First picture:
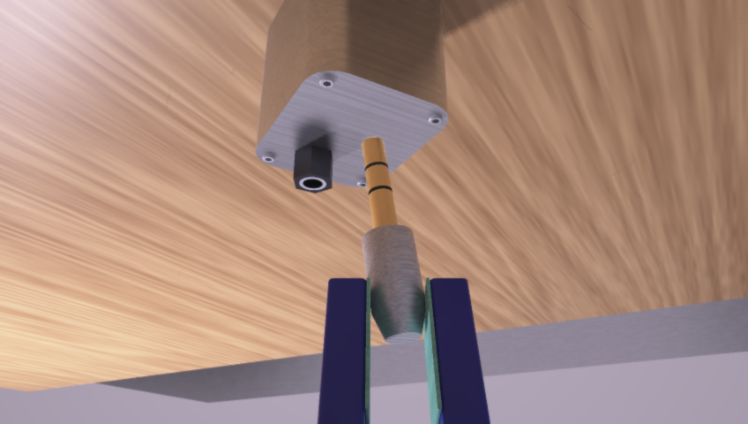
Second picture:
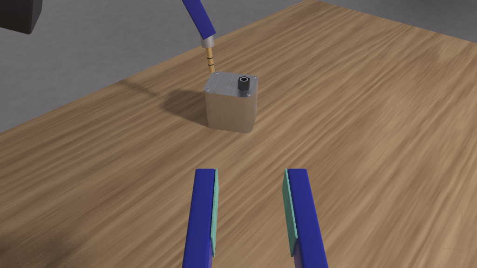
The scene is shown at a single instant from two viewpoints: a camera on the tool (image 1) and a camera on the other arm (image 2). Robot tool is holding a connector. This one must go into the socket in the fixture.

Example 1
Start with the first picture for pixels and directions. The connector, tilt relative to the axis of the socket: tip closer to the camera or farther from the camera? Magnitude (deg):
4 degrees farther
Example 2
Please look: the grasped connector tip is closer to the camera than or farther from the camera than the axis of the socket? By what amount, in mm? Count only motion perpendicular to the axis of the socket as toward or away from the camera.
32.0 mm closer
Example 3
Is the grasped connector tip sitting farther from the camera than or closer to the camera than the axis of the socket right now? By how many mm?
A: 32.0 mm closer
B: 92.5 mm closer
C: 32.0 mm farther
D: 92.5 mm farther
A
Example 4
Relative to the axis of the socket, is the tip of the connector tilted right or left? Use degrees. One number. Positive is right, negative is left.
-7
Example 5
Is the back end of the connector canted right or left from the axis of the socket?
Right
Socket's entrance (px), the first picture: (312, 183)
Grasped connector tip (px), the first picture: (372, 141)
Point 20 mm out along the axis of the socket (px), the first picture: (309, 239)
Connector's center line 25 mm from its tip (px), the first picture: (384, 219)
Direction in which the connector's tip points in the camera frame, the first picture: [-0.13, -0.87, 0.48]
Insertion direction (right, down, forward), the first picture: [0.00, -0.90, 0.44]
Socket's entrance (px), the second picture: (243, 79)
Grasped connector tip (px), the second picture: (212, 72)
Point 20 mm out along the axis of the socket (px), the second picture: (244, 62)
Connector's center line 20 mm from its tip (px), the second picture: (209, 54)
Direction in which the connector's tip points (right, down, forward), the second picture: [0.09, 0.81, 0.58]
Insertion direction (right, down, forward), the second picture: [0.00, 0.75, 0.67]
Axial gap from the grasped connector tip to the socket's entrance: 3.5 mm
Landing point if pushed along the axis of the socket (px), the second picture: (212, 74)
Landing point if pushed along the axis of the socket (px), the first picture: (372, 130)
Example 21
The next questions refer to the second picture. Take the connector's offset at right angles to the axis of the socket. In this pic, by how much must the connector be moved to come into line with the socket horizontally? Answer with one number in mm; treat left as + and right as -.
-34.8 mm
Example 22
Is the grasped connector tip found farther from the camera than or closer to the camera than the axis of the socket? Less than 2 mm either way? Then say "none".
Farther
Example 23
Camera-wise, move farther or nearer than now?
Nearer
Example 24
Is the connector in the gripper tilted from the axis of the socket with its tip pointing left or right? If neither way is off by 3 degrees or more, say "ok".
Right
